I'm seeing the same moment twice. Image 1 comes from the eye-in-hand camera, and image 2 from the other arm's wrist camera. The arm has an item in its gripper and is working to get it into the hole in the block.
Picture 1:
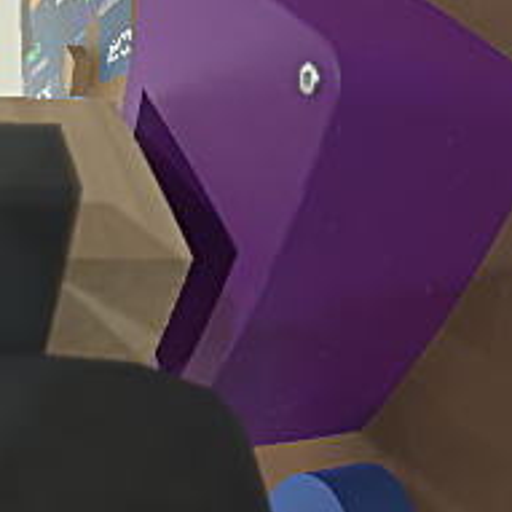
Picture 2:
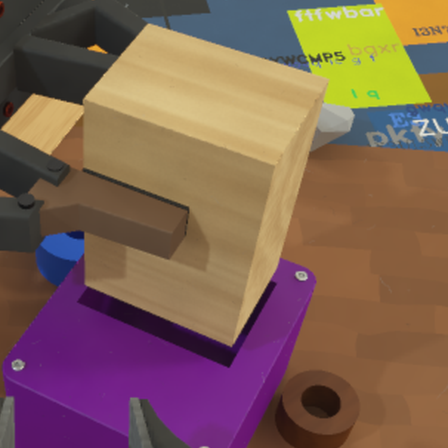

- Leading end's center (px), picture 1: [129, 239]
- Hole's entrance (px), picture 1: [161, 235]
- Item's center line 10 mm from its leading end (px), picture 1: [83, 239]
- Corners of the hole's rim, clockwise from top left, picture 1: [142, 87], [238, 251], [168, 401], [112, 225]
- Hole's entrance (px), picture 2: [177, 292]
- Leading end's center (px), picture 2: [181, 276]
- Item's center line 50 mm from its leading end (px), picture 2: [197, 156]
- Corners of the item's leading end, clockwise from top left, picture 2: [136, 214], [276, 268], [231, 347], [84, 285]
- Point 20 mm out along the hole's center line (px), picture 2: [183, 251]
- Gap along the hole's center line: 7 mm
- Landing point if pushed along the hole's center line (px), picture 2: [179, 290]
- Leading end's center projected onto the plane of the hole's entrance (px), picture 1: [159, 239]
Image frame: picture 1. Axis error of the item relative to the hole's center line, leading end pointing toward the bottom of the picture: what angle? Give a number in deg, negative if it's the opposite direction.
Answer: 0
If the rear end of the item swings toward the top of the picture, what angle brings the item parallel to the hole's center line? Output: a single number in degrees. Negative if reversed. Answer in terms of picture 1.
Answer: 0
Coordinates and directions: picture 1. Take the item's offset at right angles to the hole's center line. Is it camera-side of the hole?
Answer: No.
